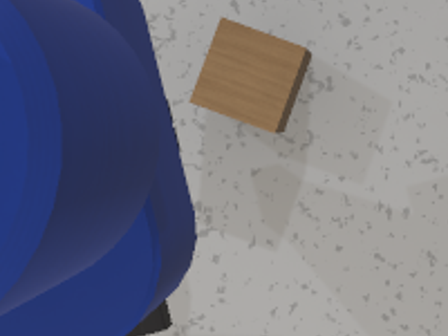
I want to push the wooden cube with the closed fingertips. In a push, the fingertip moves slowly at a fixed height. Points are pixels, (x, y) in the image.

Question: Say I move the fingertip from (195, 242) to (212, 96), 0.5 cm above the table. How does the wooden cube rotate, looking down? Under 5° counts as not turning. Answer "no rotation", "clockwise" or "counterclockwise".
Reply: clockwise
